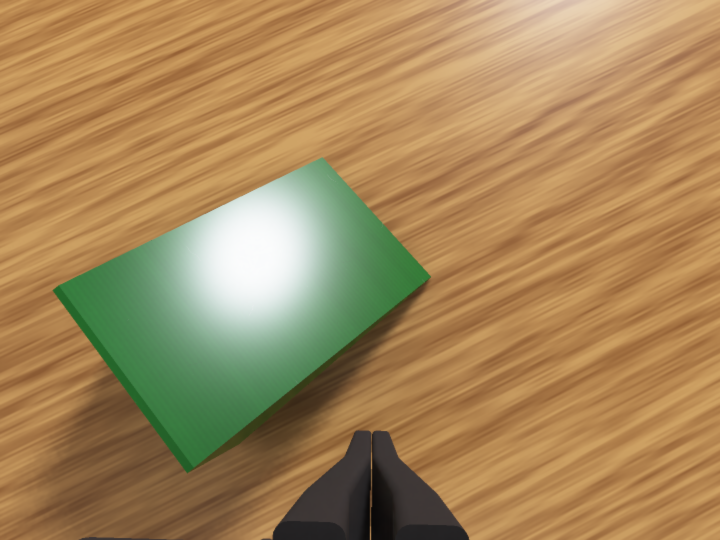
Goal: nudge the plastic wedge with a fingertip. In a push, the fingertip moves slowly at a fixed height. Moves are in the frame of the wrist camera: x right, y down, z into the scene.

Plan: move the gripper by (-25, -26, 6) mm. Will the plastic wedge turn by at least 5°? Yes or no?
No
